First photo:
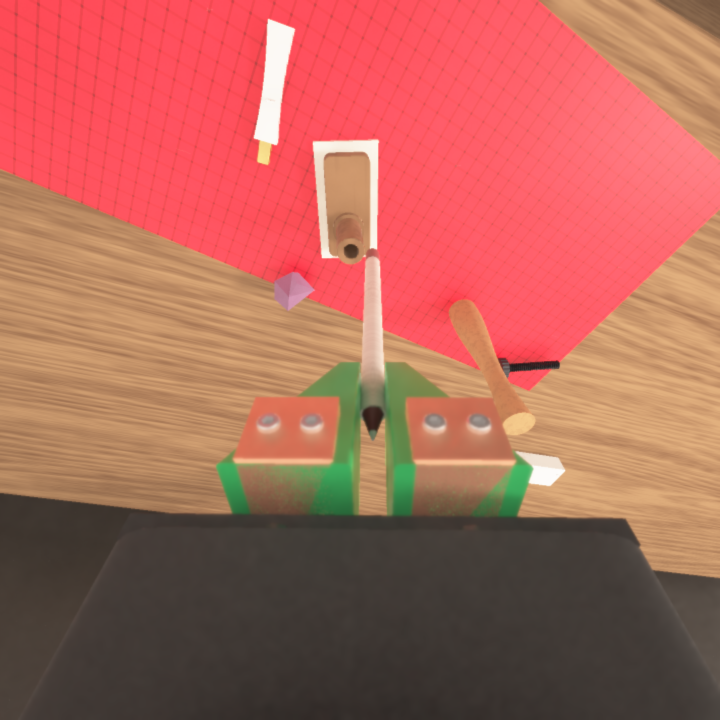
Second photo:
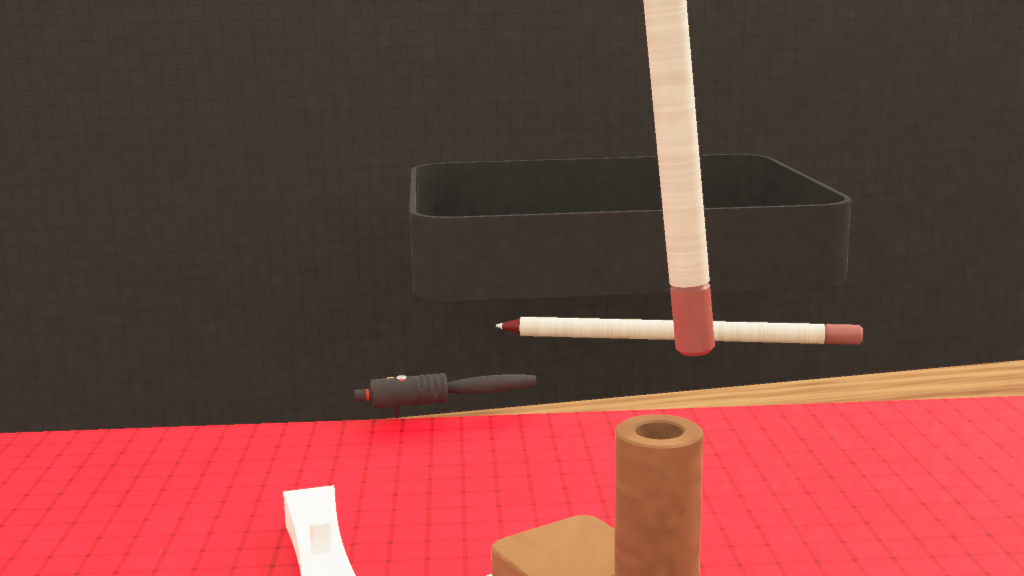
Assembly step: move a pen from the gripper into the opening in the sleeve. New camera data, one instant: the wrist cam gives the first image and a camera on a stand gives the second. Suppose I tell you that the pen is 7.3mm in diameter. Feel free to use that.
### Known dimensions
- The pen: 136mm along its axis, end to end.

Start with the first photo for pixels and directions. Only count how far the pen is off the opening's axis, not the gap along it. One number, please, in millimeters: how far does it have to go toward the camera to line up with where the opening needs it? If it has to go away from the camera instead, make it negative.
-1.8 mm

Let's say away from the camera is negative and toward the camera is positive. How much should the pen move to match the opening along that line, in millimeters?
-1.8 mm

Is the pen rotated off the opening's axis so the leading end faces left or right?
right

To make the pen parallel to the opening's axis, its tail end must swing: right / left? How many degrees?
right, 4°
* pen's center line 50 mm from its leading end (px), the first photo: [372, 294]
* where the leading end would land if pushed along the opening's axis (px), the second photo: [694, 411]

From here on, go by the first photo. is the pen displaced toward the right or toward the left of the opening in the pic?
toward the right

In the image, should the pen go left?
Yes
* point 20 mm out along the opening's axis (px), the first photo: [352, 267]
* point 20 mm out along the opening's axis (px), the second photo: [660, 324]
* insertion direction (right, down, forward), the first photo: [-0.06, -0.62, 0.78]
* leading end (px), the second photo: [695, 351]

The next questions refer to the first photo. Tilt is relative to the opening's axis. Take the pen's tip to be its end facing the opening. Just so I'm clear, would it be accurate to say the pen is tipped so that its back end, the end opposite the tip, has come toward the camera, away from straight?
Yes

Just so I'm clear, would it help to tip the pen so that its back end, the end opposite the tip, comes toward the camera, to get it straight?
No
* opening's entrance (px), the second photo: [659, 429]
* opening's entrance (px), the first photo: [350, 251]
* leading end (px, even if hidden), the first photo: [372, 254]
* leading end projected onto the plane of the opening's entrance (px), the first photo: [370, 245]
